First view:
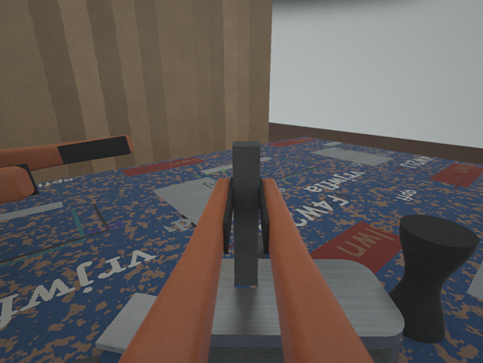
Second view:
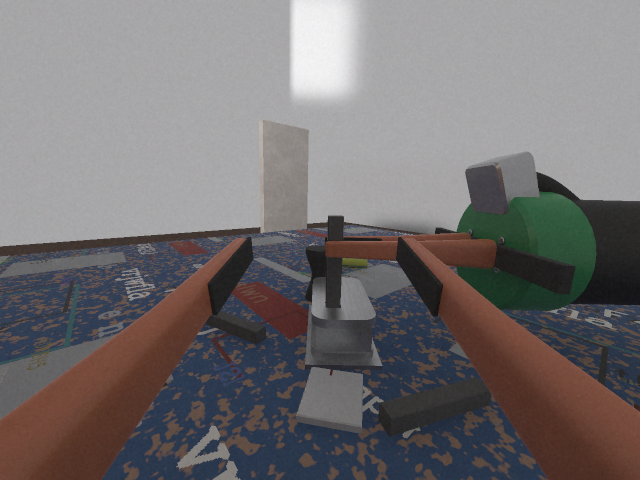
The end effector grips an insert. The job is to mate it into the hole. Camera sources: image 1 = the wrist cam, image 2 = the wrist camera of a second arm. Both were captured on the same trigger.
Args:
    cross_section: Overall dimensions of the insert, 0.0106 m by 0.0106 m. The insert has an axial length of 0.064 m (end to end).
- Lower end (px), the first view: (246, 277)
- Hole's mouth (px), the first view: (246, 279)
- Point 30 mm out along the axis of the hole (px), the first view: (246, 223)
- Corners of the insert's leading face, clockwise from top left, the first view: (235, 269), (256, 269), (257, 285), (234, 285)
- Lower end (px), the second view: (332, 303)
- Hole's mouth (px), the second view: (333, 304)
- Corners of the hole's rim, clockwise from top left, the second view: (325, 301), (339, 301), (341, 308), (325, 307)
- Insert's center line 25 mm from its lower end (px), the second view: (333, 270)
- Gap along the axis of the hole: 1.0 mm
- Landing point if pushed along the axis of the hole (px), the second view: (332, 304)
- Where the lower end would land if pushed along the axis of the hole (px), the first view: (246, 278)
